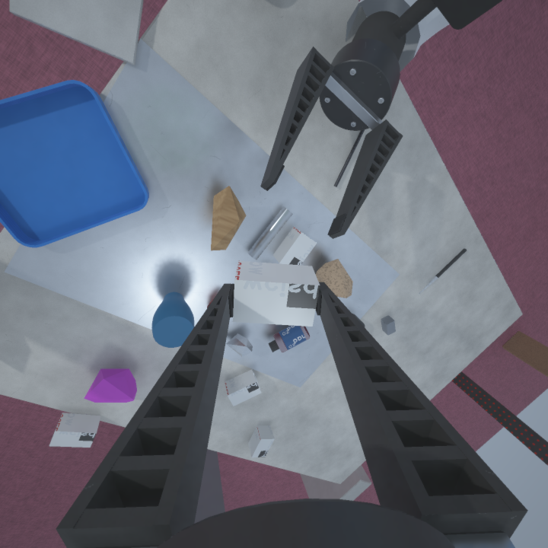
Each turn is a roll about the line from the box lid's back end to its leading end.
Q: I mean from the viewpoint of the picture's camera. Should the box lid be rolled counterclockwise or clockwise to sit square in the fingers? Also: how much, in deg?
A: Counterclockwise, 5.4°
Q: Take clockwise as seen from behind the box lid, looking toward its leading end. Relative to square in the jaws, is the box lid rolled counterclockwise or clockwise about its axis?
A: Clockwise
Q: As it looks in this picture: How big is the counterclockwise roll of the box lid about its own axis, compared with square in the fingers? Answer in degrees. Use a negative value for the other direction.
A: -5.4
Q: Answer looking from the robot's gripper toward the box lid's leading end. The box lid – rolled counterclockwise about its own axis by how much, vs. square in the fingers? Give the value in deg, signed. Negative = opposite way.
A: -5.4
